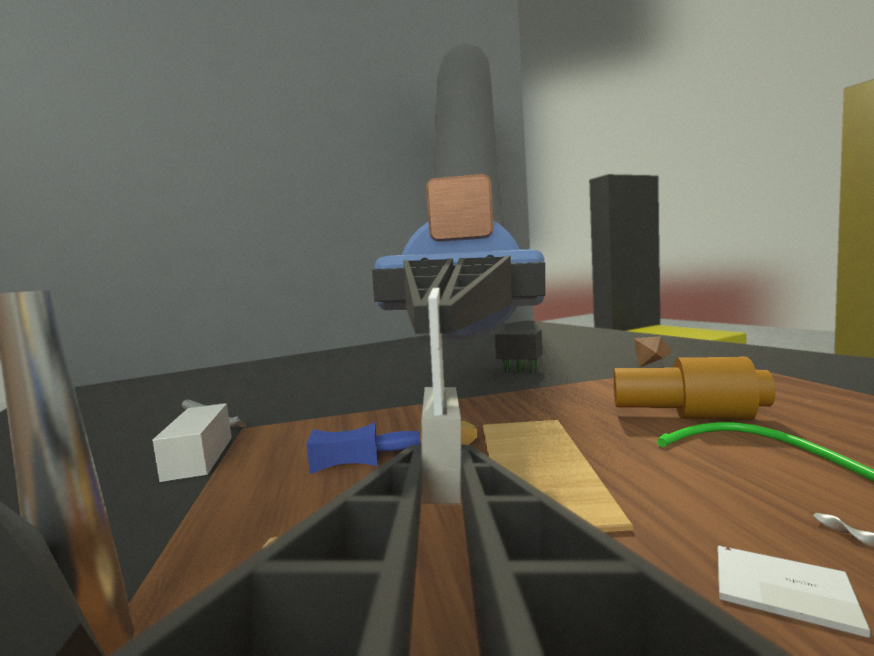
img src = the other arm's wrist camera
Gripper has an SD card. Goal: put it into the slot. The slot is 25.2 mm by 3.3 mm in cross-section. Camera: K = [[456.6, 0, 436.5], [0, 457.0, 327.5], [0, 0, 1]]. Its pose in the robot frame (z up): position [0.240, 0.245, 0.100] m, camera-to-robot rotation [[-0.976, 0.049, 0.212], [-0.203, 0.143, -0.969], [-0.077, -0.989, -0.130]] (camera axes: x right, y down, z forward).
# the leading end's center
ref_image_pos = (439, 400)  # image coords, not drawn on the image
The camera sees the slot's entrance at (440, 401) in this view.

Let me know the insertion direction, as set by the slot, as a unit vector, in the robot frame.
[0.08, 0.01, -1.00]
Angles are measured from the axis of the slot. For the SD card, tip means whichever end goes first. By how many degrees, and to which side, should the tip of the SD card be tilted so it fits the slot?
2.7° to the left
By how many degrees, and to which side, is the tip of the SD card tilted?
2.7° to the right
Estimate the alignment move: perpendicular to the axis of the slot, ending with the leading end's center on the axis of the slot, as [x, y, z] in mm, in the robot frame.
[0.1, -2.0, 0.0]
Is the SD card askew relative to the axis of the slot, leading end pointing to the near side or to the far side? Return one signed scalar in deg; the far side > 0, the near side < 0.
+3.0
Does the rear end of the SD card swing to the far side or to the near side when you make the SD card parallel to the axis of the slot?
far side
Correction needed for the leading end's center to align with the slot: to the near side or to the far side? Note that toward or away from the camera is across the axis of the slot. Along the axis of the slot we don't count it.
far side
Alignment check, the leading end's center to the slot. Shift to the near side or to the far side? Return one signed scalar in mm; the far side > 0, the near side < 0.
+2.0
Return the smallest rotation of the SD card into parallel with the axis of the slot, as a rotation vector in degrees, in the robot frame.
[3, -2, 0]
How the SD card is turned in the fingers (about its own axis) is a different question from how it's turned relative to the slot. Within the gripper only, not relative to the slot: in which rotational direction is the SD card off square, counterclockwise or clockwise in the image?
Counterclockwise
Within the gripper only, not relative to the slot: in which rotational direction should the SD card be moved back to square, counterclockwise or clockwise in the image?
Clockwise
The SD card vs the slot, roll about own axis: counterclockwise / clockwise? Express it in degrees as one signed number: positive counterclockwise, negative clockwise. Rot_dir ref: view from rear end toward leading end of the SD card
-2.1
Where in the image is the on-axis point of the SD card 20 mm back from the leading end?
(436, 334)
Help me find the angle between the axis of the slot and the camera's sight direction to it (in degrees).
73.2°
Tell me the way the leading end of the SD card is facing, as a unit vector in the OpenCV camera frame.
[0.05, 0.98, 0.18]
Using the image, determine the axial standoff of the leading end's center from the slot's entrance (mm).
0.8 mm
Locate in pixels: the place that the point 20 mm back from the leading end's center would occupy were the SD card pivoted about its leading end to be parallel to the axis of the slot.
(439, 333)
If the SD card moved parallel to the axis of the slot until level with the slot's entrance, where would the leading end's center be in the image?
(439, 403)
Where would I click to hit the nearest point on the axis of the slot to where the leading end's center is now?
(440, 398)
